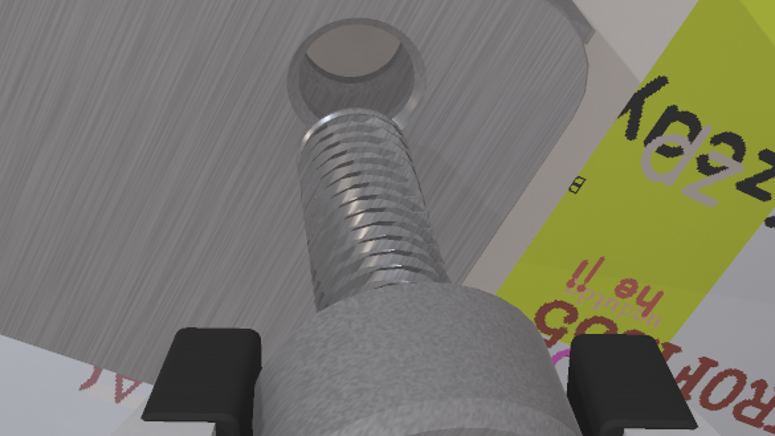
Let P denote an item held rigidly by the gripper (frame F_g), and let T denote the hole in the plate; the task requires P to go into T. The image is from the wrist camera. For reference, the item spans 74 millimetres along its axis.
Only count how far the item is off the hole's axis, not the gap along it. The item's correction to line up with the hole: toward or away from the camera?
Toward

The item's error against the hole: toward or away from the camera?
Away

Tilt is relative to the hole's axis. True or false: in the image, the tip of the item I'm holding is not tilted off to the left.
False

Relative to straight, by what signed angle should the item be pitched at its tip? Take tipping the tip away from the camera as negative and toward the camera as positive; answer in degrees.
-6°
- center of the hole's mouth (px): (357, 83)
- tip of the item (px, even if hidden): (352, 152)
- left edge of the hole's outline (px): (298, 89)
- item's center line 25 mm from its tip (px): (371, 243)
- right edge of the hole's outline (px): (415, 78)
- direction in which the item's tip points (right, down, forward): [-0.16, -0.51, 0.84]

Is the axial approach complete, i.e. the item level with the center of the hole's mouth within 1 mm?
no
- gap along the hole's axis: 7.5 mm
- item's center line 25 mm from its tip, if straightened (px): (358, 231)
